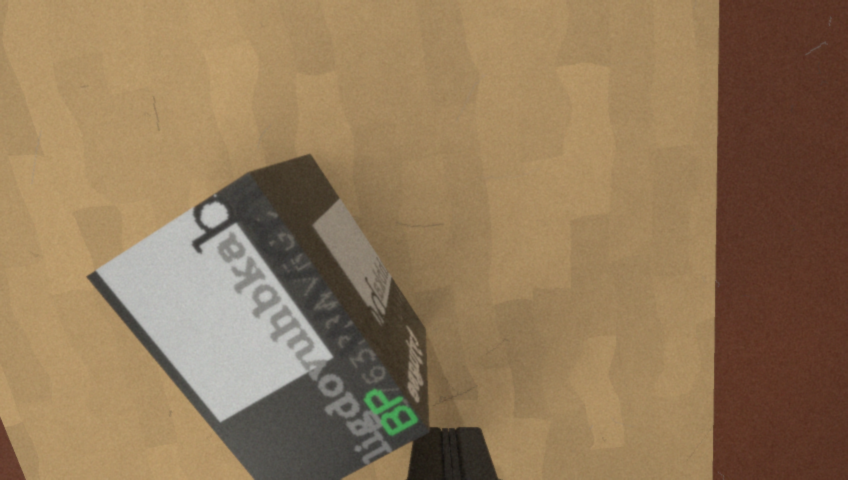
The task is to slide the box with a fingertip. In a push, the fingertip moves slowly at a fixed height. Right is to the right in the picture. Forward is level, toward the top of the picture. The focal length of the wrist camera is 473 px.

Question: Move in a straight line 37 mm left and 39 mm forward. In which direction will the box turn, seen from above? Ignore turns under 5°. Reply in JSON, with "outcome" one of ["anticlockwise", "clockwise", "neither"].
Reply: {"outcome": "clockwise"}
